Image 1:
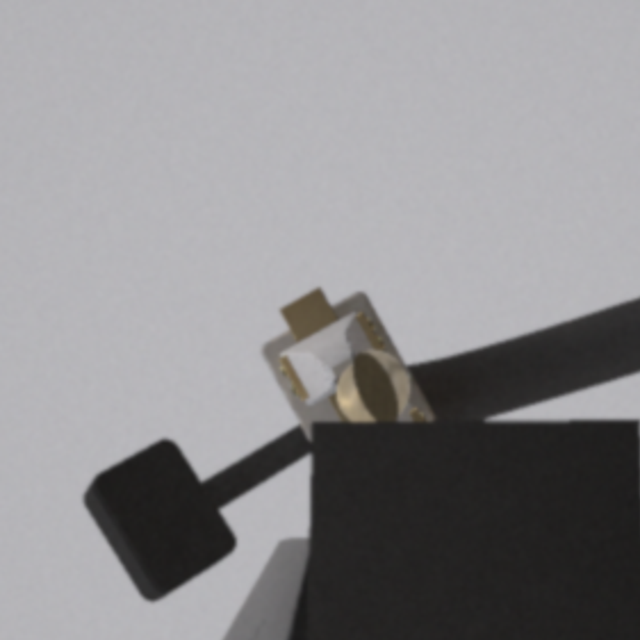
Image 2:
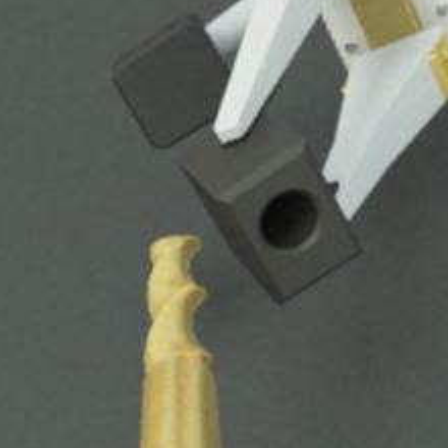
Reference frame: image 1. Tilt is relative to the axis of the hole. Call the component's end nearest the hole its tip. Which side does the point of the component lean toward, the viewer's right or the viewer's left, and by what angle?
The viewer's right, 7°
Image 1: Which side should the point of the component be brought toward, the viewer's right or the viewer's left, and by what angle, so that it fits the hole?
The viewer's left, 7°
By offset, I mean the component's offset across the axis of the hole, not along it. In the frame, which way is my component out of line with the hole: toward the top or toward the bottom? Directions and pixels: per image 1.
top
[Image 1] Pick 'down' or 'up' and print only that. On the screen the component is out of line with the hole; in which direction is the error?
up
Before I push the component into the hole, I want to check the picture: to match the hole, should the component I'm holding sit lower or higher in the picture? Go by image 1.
lower
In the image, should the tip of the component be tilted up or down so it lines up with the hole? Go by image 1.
up
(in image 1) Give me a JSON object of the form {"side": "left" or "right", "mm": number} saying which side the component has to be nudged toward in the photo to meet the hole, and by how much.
{"side": "right", "mm": 13.0}
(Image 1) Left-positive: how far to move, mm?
-13.0 mm
